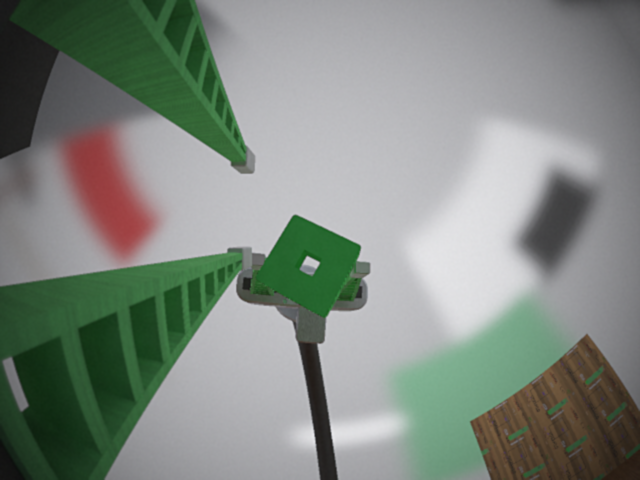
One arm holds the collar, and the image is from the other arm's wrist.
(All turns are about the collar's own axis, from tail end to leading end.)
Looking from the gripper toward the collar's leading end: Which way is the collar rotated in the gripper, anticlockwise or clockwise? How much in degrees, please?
Anticlockwise, 25 degrees
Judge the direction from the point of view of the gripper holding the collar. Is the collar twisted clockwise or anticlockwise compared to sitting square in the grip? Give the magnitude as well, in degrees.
Anticlockwise, 25 degrees
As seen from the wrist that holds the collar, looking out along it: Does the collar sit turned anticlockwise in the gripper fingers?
Yes
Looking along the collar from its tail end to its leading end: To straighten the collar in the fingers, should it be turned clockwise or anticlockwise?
Clockwise
